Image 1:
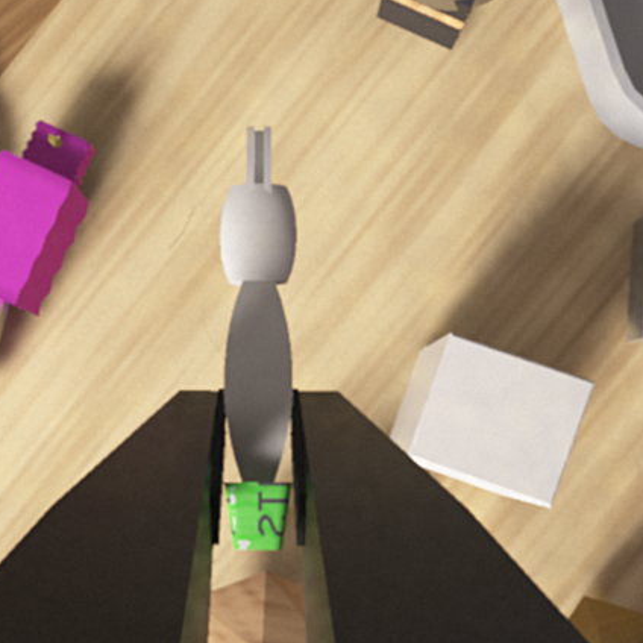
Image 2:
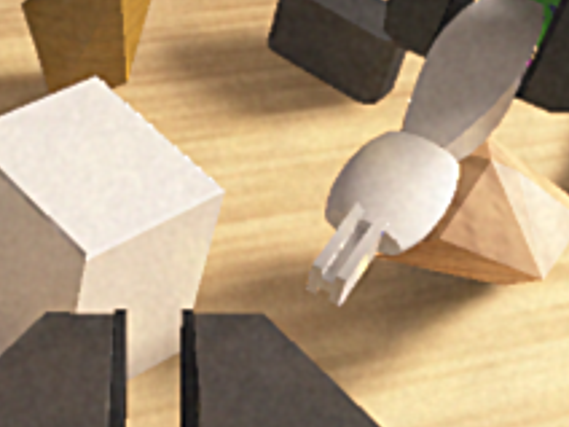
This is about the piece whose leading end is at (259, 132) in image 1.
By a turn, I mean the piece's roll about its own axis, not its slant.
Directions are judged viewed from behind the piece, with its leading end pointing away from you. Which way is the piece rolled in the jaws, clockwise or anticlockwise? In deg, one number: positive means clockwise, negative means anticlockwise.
0

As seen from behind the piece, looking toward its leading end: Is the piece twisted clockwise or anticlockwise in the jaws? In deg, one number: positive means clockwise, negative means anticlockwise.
0
